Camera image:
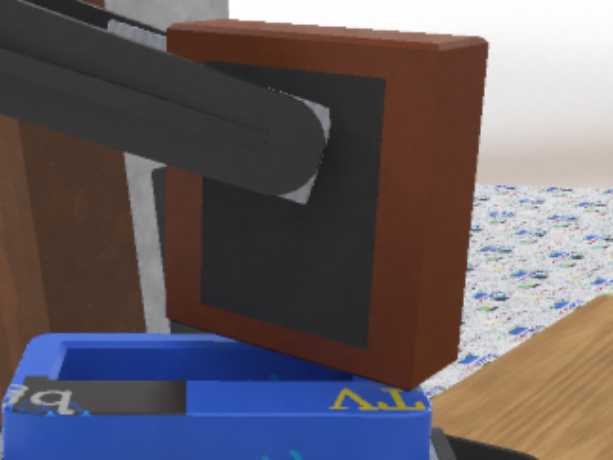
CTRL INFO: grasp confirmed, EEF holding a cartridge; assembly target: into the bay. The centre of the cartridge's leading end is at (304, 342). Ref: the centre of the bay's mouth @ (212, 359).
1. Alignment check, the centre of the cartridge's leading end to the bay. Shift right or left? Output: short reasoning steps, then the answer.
Leading end at (304, 342), bay at (212, 359)
Gap along the axis ≈ 3.4 mm
Pushed straight in, it lands at (303, 362)
Its miss has a component of 91.0 px right
Scale that way ≈ 6.16 px/mm
Offset = 91.0 / 6.16 = 14.8 mm
=> left
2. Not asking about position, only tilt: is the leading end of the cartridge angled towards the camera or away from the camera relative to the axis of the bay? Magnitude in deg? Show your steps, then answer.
If it were straight, the cartridge would be seen about 73° from end-on
It's seen about 69° from end-on
Its rear end leans 73 - 69 = 4° towards the camera, so its leading end points away from the camera
=> away, 4°
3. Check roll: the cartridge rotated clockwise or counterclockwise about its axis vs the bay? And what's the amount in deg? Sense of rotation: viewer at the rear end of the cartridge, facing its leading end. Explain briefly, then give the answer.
Across its leading end, its midline runs from (196, 311) to (429, 377)
Matched to the bay, that would run from (166, 341) to (441, 342)
So it's rolled about 40° clockwise
=> clockwise, 40°
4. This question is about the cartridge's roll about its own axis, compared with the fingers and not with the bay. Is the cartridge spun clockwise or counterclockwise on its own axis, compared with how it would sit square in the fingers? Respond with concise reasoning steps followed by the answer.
Across its leading end, its midline runs from (196, 311) to (429, 377)
Square in the fingers, that would run from (170, 330) to (445, 354)
So it's rolled about 27° clockwise
=> clockwise
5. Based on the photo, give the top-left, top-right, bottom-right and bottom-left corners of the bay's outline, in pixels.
(67, 342), (354, 343), (373, 379), (55, 377)
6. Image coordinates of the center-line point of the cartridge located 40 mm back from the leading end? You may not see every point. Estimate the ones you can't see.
(316, 92)
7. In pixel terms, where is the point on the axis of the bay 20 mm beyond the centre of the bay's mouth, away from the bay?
(214, 239)
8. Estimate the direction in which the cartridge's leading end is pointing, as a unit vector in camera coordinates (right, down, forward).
[-0.01, 0.95, 0.32]
